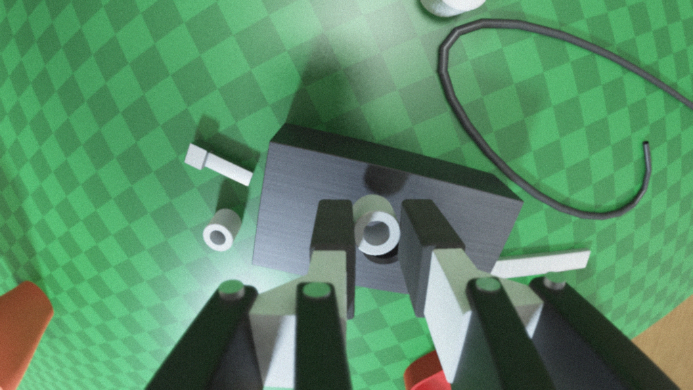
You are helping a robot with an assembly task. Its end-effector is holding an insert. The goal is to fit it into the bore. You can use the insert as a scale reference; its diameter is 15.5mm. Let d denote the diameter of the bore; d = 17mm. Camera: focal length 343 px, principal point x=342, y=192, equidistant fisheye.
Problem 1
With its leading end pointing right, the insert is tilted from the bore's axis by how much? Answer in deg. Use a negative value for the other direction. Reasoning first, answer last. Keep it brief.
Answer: Leading end at x=371, y=215
10 mm back along its center line: x=374, y=225
If it were straight, that would be at x=374, y=228
The difference has a component of 1.0 px right
At about 2.99 px/mm, that's 1.0 / 2.99 = 0.3 mm
Its tail end leans asin(0.3 / 10) = 2° that way, so its leading end points left
=> -2
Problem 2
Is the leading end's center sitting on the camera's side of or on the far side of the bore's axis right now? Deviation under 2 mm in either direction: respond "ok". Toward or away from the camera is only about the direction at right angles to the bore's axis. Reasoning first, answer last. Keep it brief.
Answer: Leading end at x=371, y=215, bore at x=385, y=243
Gap along the axis ≈ 8.4 mm
Pushed straight in, it lands at x=370, y=205
Its miss has a component of 40.7 px towards the camera
Scale that way ≈ 2.22 px/mm
Offset = 40.7 / 2.22 = 18.3 mm
=> Camera's side
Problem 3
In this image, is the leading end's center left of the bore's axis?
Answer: Yes
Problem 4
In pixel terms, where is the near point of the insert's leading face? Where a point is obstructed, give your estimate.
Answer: x=367, y=195
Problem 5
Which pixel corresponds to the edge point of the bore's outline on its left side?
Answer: x=365, y=247
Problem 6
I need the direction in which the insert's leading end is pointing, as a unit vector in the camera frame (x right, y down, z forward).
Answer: [-0.01, -0.28, 0.96]
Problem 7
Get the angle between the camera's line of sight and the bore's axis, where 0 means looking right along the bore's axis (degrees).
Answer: 32°
